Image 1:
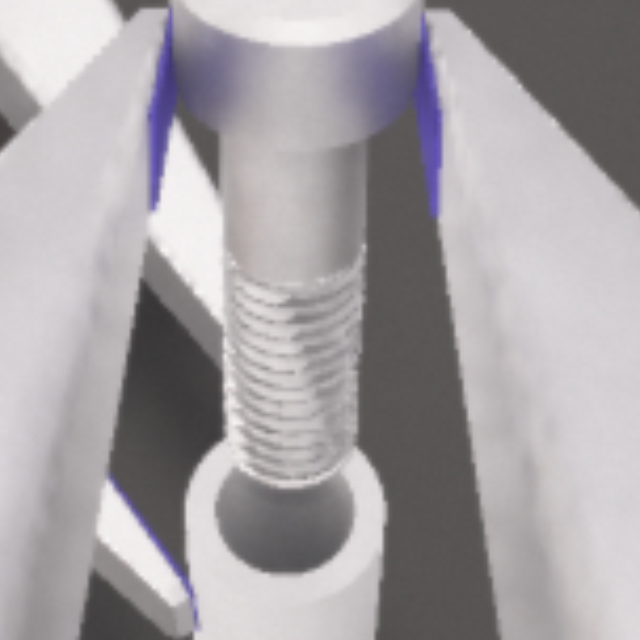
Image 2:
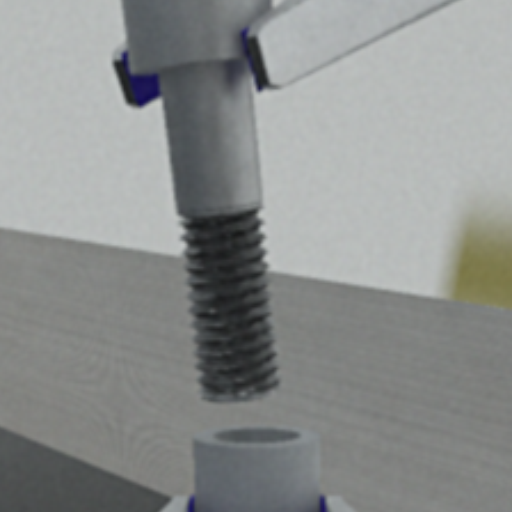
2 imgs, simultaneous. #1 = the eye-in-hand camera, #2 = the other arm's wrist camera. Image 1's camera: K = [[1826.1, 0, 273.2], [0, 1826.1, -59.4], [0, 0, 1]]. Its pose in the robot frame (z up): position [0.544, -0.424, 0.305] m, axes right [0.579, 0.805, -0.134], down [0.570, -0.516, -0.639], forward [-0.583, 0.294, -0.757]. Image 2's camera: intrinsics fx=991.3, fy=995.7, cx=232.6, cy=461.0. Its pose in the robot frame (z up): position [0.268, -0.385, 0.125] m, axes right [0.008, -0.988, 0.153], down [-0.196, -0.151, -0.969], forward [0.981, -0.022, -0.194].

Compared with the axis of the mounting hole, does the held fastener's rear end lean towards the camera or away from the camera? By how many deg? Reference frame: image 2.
Towards, 8°
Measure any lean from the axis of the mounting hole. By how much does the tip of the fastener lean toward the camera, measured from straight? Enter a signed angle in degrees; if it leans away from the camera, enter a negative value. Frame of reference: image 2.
-8°
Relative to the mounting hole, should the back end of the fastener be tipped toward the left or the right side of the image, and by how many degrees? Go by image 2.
Toward the right side, 6 degrees
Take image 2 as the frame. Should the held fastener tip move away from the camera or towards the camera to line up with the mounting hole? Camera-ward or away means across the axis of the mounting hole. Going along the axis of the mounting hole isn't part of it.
Away
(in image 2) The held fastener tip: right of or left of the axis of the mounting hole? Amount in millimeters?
Left, 3.1 mm
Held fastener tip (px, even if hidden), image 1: (290, 438)
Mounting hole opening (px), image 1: (285, 509)
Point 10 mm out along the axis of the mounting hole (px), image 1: (285, 466)
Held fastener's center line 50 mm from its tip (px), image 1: (295, 118)
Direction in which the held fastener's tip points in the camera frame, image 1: [0.00, 0.82, 0.57]
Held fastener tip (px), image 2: (240, 391)
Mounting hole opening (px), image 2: (256, 435)
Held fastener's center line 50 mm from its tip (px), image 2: (208, 106)
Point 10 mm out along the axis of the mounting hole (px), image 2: (256, 383)
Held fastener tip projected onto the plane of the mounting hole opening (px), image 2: (240, 438)
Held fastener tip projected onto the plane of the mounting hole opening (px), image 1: (290, 475)
